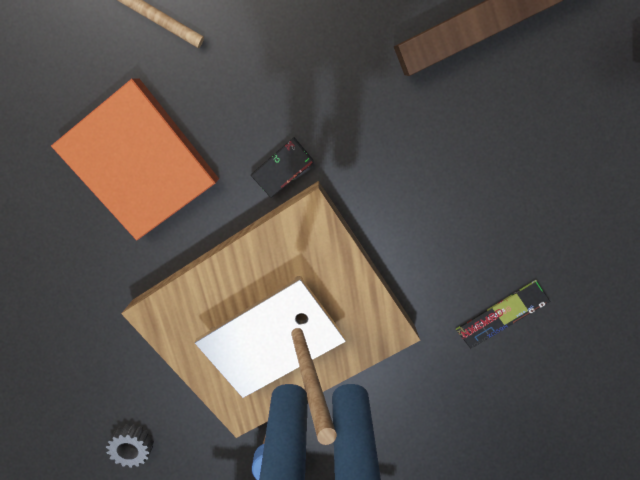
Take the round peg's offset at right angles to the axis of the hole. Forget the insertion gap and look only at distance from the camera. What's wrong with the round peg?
Too close to the camera.

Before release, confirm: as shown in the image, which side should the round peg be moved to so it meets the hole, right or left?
Right

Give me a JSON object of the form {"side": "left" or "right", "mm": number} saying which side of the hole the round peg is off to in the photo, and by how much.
{"side": "left", "mm": 1.6}

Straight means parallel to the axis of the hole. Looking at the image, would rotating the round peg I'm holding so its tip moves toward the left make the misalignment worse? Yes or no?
Yes

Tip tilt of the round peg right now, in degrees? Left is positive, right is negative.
+9°

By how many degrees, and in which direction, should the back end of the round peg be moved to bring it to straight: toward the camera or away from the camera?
8°, away from the camera

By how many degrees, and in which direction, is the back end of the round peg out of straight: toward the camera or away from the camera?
8°, toward the camera

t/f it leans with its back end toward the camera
true
